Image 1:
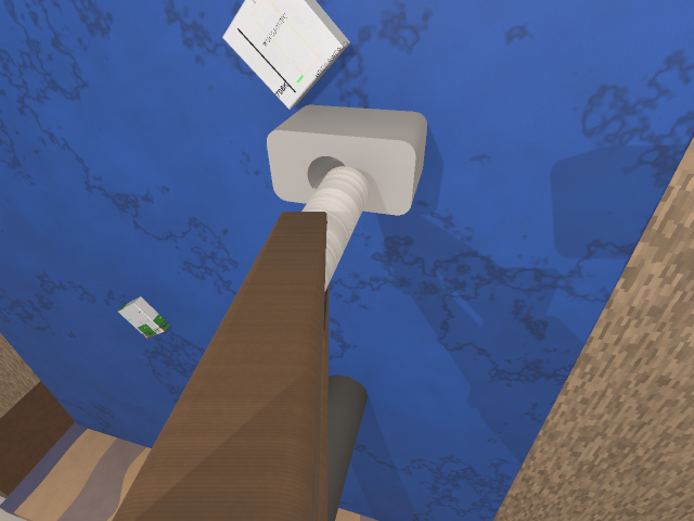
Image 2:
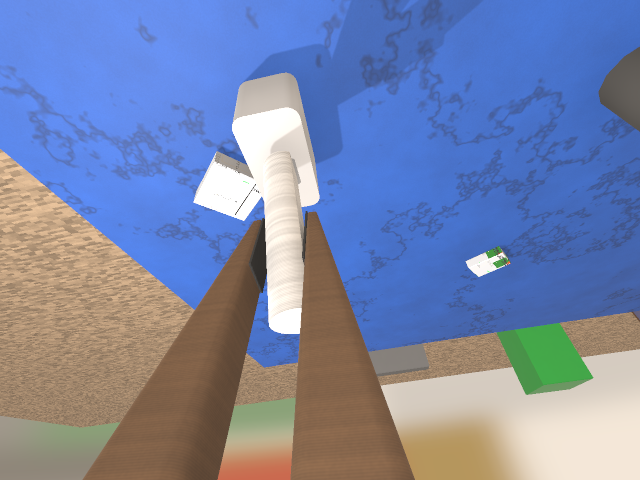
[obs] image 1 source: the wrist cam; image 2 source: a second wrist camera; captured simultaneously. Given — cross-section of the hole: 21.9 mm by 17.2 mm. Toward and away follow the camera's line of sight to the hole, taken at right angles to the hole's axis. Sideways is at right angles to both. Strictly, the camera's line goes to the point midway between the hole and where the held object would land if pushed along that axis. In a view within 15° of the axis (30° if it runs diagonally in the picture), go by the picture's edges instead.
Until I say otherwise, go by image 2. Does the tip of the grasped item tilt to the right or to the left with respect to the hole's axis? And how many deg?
Left, 3°
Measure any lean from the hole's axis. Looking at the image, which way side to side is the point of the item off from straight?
Left
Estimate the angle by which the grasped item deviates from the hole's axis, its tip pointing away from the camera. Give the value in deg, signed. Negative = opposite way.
1
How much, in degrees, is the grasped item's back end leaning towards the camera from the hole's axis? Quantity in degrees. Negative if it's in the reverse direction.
1
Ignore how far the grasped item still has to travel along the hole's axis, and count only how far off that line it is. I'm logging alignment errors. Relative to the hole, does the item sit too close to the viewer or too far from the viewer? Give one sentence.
It sits too close to the viewer.
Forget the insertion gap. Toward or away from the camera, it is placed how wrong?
Too much toward the camera
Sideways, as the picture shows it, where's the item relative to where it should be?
Too far left
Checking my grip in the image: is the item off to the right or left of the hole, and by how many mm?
Left, 2.9 mm
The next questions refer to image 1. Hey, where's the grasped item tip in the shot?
(346, 188)
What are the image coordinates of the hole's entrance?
(329, 178)
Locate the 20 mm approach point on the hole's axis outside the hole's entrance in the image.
(314, 197)
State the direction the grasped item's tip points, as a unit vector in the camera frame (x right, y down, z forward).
[0.28, -0.63, 0.72]
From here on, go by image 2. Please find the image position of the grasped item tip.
(282, 167)
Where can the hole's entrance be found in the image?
(287, 173)
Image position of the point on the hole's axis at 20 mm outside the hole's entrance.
(288, 195)
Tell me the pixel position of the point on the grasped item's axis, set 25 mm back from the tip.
(285, 197)
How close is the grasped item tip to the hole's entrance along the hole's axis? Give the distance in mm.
8.7 mm
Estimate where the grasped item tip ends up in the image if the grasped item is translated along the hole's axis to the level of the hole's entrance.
(282, 158)
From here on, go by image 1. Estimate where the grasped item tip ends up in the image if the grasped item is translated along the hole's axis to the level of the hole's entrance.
(351, 180)
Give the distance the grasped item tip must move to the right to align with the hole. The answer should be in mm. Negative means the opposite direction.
-9.1
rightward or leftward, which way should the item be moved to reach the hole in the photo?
leftward
